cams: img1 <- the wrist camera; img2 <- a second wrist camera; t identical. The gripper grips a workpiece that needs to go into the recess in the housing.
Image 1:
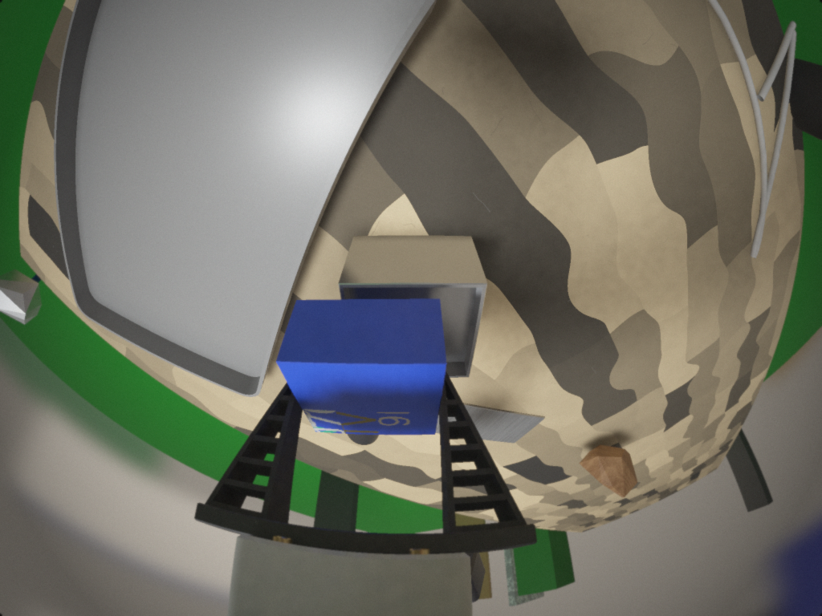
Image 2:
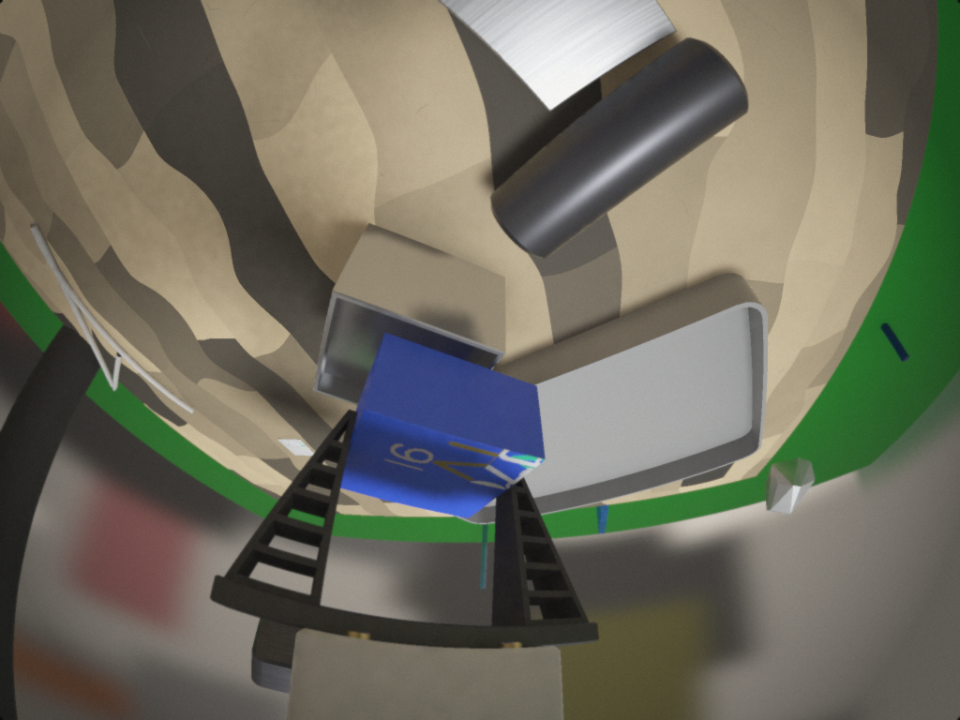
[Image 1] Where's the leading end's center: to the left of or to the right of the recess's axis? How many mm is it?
left, 16 mm
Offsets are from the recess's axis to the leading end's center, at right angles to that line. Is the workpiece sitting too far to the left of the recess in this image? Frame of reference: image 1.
Yes
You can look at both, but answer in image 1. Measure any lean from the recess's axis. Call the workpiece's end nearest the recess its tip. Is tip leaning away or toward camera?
toward
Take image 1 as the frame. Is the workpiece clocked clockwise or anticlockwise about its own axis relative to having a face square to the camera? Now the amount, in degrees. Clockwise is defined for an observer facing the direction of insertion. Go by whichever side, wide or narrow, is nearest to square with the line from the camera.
anticlockwise, 9 deg
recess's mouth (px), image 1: (412, 337)
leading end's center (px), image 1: (372, 345)
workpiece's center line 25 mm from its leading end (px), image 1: (367, 400)
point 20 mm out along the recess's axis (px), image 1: (412, 376)
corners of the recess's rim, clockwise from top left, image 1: (343, 287), (482, 287), (466, 375), (358, 375)
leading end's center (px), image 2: (435, 406)
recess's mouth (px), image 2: (395, 374)
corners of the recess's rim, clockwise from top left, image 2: (336, 297), (498, 355), (438, 427), (317, 390)
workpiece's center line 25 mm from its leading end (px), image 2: (428, 471)
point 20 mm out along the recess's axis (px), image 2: (384, 426)
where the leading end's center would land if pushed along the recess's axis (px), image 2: (437, 391)
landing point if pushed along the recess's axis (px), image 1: (373, 334)
